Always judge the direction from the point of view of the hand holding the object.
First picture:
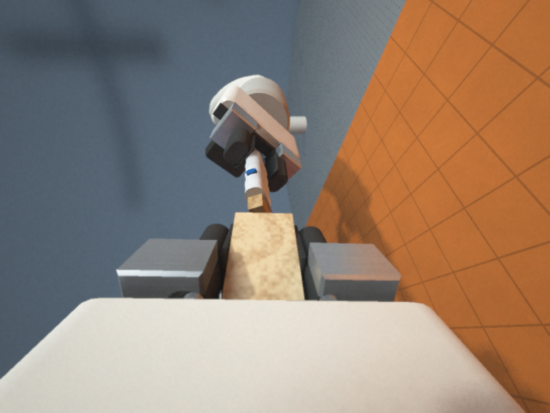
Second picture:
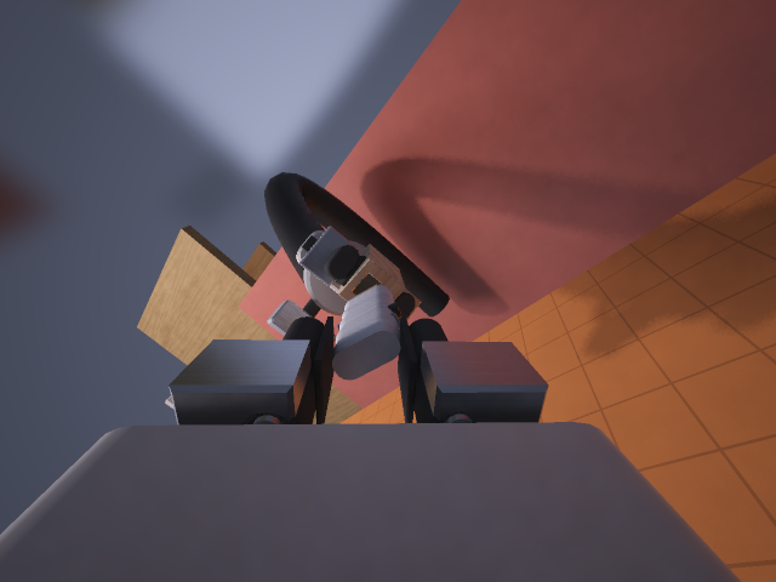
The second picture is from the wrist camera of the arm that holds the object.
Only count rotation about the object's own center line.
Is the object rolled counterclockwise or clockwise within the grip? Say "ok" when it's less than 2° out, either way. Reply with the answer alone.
Counterclockwise
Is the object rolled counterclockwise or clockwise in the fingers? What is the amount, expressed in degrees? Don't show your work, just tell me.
31° counterclockwise
